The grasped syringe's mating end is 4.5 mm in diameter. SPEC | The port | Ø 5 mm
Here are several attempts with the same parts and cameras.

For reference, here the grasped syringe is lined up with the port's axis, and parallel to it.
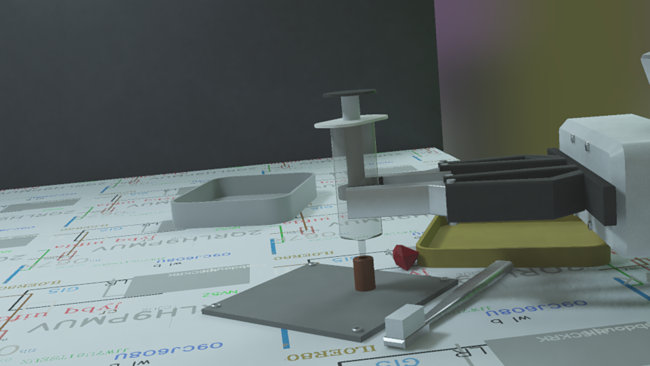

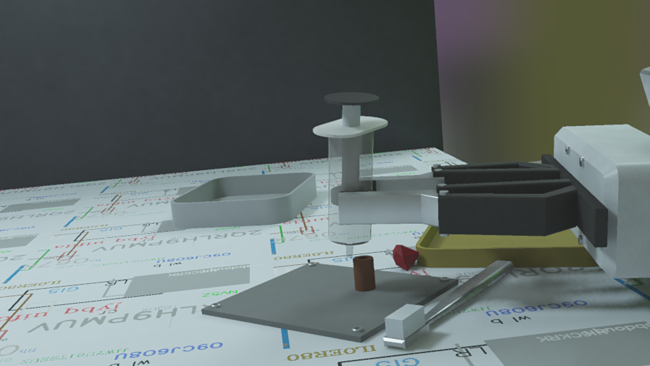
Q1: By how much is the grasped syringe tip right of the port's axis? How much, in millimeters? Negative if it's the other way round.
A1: -7
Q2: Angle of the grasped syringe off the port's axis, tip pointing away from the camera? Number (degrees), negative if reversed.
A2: 8
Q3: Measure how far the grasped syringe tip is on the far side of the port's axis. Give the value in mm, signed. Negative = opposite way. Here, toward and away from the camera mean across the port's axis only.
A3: 3
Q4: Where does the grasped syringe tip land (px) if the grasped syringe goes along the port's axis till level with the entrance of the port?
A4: [349, 257]
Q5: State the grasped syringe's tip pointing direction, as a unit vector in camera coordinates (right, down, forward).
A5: [0.00, 0.96, 0.29]

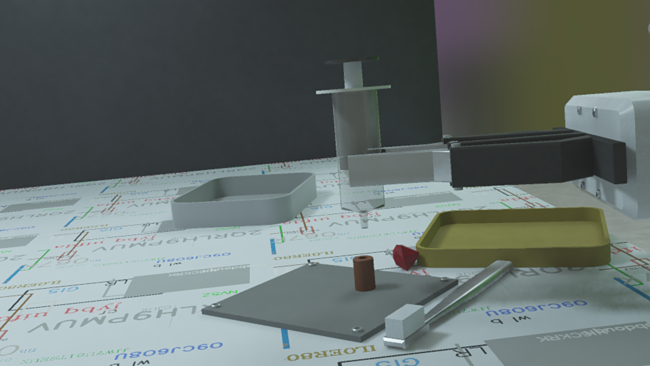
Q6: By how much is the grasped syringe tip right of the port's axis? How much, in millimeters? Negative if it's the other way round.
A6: 2
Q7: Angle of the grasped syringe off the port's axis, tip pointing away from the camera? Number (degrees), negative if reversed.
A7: -3
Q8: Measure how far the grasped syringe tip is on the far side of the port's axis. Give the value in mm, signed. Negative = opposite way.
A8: -9
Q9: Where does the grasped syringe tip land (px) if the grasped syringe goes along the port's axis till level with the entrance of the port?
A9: [367, 261]
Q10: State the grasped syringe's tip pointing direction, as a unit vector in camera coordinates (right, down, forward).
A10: [0.08, 0.99, 0.11]

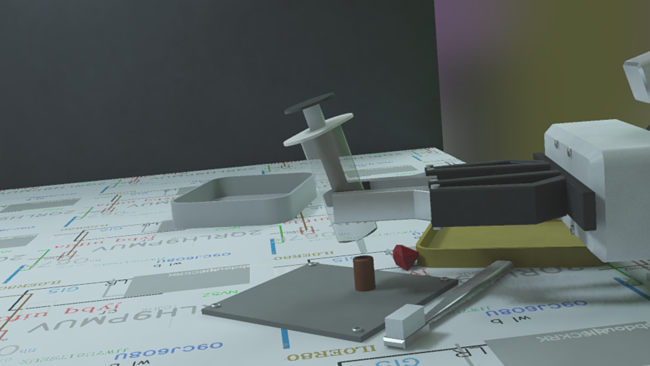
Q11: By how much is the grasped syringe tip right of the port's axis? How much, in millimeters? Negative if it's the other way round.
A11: 1
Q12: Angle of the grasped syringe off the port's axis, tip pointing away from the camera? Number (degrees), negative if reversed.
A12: 3
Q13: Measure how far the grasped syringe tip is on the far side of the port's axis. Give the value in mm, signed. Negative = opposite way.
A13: 7
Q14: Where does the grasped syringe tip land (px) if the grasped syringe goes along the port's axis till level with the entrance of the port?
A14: [364, 254]
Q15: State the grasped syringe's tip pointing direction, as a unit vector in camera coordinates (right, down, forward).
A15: [0.34, 0.92, 0.19]

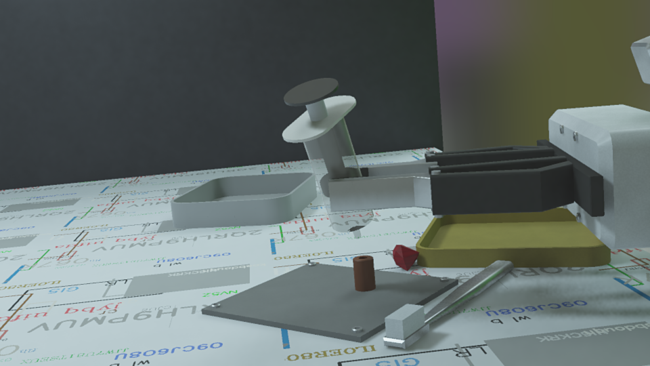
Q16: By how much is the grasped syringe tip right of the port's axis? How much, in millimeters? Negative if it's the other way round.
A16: -2
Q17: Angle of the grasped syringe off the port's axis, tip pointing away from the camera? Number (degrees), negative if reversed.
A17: 18
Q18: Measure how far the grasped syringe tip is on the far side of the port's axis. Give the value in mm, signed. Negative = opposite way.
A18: 1
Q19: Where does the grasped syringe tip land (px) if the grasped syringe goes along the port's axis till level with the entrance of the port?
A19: [359, 257]
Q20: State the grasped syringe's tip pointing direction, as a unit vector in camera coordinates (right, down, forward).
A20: [0.28, 0.85, 0.45]

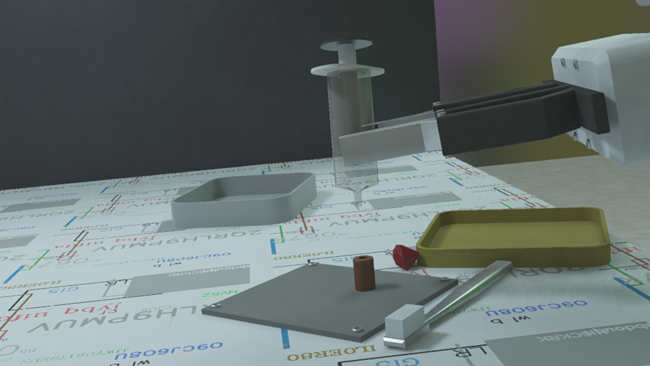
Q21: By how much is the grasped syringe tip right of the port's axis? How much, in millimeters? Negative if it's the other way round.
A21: 0
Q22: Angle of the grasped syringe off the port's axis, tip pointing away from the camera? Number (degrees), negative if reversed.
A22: -11
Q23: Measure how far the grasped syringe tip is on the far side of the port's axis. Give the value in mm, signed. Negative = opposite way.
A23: -2
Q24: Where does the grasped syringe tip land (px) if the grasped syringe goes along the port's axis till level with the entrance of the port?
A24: [362, 258]
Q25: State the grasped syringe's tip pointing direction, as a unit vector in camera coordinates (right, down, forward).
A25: [0.07, 1.00, -0.03]

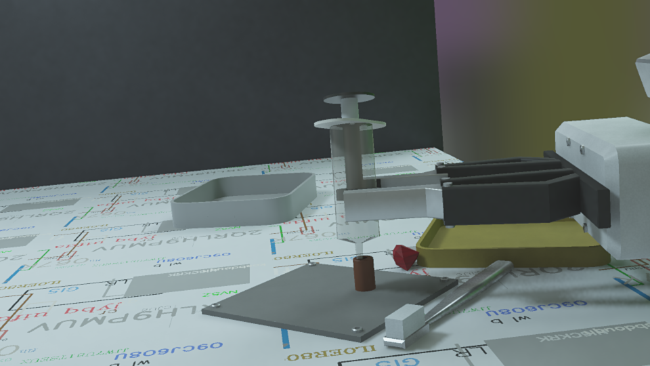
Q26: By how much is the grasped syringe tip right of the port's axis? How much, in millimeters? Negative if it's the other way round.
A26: -2
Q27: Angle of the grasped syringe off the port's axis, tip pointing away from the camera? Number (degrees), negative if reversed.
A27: -13
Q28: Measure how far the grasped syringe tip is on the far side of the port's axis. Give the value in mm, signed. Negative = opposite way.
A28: -3
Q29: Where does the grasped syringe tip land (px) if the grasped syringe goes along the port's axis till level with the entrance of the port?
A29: [359, 259]
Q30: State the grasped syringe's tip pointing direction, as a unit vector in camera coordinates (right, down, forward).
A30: [0.06, 1.00, -0.07]

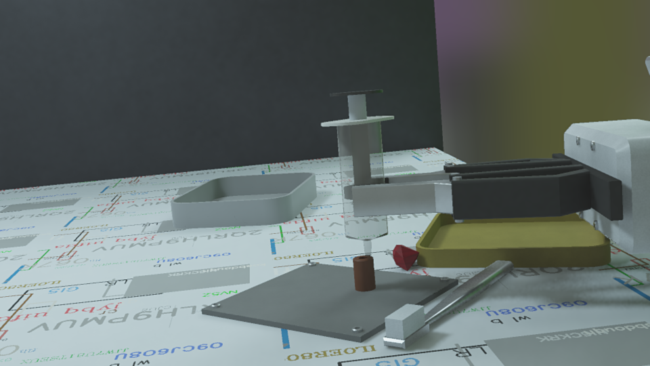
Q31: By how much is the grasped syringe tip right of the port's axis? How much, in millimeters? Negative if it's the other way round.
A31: 3
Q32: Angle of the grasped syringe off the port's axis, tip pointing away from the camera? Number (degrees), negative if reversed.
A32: -2
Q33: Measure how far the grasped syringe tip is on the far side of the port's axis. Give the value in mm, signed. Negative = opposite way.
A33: 0
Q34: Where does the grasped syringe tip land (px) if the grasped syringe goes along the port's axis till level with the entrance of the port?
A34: [368, 257]
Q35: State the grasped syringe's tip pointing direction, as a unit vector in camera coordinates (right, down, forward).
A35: [0.08, 0.99, 0.12]
